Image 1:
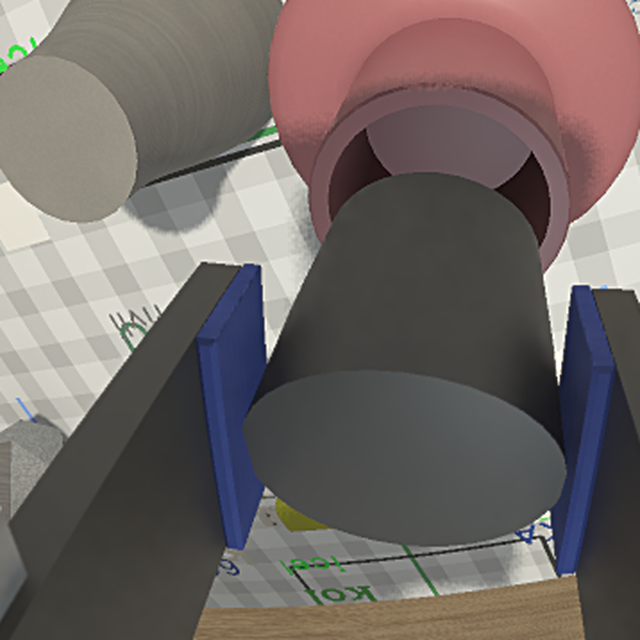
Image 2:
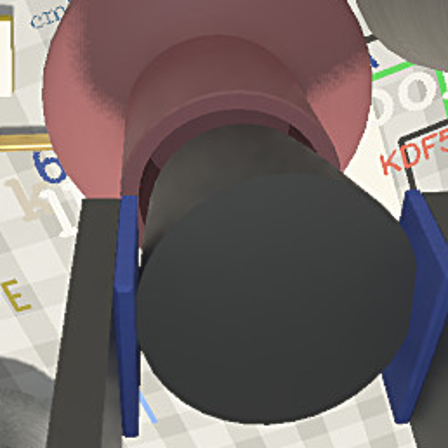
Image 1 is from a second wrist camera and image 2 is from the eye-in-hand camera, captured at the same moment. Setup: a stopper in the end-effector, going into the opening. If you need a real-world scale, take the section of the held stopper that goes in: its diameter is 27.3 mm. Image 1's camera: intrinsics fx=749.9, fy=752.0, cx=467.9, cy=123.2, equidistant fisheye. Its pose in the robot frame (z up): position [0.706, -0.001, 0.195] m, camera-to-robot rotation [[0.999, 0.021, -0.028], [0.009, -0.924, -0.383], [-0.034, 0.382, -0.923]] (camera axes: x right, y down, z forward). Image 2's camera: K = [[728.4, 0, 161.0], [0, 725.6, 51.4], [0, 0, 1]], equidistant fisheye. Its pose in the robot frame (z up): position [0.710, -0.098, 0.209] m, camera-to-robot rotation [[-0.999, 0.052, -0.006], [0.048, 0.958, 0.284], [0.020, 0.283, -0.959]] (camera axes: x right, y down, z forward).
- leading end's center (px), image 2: (240, 211)
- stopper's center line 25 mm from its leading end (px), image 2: (274, 292)
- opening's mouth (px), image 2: (233, 196)
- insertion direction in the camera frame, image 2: [-0.02, -0.28, 0.96]
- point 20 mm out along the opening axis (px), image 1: (424, 305)
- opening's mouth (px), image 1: (438, 210)
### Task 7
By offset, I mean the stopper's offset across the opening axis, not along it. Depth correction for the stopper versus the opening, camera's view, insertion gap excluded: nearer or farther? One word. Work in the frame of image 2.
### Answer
farther
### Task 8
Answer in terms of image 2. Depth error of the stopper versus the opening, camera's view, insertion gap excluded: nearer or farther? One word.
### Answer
nearer
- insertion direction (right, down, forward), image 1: [0.03, -0.38, 0.92]
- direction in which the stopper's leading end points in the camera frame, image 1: [0.06, -0.52, 0.85]
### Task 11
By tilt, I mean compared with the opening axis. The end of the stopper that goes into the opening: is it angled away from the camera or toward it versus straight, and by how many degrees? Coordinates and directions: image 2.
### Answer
Away from the camera, 8°
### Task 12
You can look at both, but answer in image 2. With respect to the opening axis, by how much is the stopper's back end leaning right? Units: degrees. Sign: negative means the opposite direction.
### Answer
3
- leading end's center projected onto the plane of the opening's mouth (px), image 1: (437, 224)
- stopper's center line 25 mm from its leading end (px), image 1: (406, 437)
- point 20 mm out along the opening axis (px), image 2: (250, 271)
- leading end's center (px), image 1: (433, 259)
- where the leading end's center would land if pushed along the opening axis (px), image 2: (233, 184)
